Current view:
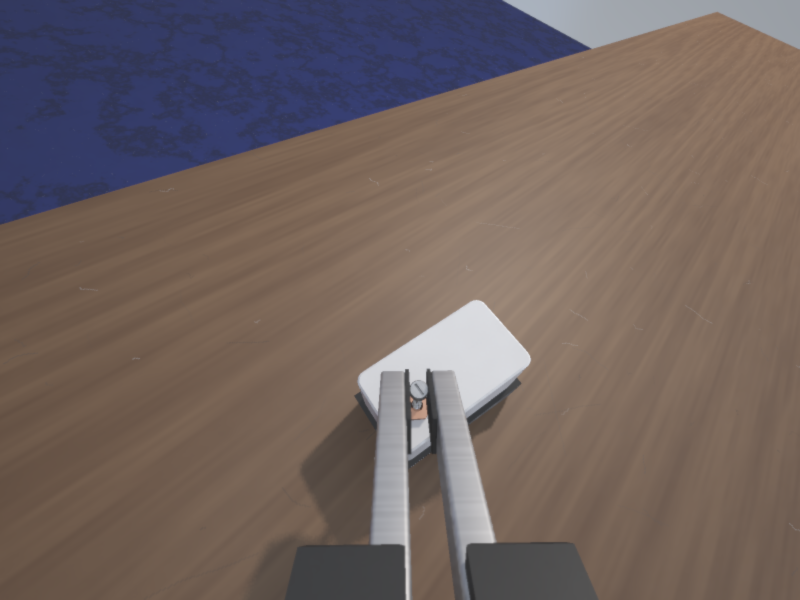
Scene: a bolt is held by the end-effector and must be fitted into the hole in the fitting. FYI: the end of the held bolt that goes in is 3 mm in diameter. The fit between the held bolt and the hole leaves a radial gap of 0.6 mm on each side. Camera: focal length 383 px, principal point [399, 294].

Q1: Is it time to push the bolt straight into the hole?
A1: Yes. It's lined up and straight, so push it straight in.
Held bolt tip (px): [416, 405]
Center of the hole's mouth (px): [416, 405]
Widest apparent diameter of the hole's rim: 13 px
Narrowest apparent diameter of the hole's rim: 12 px
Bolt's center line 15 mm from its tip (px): [418, 394]
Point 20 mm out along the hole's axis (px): [419, 390]
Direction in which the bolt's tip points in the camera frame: [0.01, 0.47, 0.88]

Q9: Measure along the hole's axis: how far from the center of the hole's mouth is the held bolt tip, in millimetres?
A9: Hard to tell when looking along the axis: roughly 0 to 3 mm. A side view would help.
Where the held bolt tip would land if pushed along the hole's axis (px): [416, 405]
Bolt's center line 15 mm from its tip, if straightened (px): [418, 394]
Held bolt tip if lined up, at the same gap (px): [416, 405]
